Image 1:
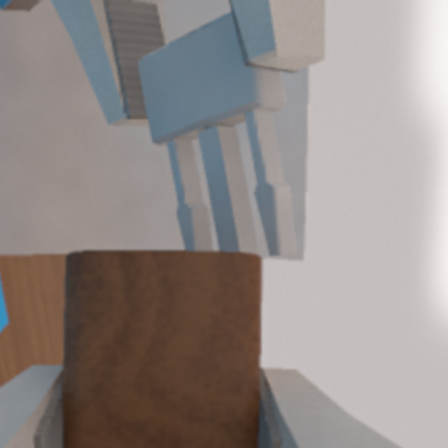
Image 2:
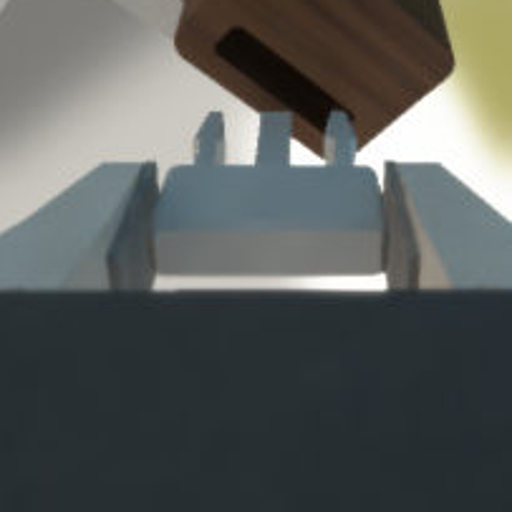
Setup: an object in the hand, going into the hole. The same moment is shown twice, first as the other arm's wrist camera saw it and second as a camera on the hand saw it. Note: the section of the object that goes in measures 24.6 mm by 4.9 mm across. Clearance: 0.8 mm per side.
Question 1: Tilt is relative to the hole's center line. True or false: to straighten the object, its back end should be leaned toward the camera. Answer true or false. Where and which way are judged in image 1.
false
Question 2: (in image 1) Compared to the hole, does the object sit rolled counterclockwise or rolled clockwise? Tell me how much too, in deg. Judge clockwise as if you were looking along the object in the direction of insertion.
Counterclockwise, 42.1°
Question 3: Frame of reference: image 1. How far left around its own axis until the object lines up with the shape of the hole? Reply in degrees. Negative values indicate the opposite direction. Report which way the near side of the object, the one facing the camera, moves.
42.1
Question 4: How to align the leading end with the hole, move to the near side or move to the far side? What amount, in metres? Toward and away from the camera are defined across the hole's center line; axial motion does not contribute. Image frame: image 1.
Near side, 0.0034 m
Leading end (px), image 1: (240, 261)
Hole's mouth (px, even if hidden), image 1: (209, 271)
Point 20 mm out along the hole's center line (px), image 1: (211, 163)
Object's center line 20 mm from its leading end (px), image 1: (221, 153)
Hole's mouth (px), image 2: (286, 83)
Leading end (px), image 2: (276, 125)
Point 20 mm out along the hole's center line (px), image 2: (282, 158)
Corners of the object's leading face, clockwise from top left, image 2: (207, 111), (345, 110), (344, 139), (209, 139)
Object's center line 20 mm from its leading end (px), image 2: (273, 173)
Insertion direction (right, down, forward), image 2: [0.00, -0.71, 0.70]
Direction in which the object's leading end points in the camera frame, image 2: [-0.02, -0.51, 0.86]
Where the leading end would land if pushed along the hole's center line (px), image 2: (277, 116)
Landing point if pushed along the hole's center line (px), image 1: (240, 275)
